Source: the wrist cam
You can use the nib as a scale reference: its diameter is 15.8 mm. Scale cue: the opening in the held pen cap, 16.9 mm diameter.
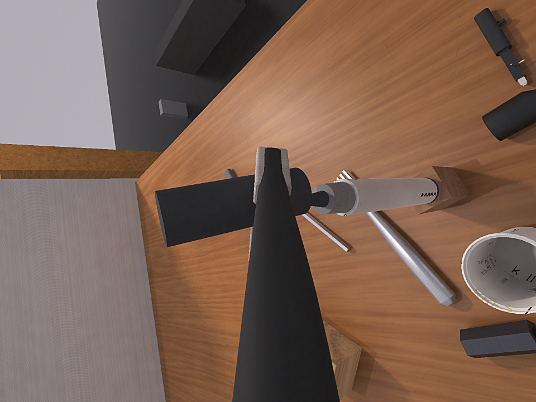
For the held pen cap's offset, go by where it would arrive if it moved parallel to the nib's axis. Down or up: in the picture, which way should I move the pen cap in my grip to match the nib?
down
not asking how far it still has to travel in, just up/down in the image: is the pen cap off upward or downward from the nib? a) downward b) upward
b
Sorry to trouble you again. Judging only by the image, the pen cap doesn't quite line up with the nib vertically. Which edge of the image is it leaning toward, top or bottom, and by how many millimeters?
Top, 4.2 mm
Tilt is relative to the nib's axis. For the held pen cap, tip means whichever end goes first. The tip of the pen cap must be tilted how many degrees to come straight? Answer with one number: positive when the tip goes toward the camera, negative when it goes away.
-17°
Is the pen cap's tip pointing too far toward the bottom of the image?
No
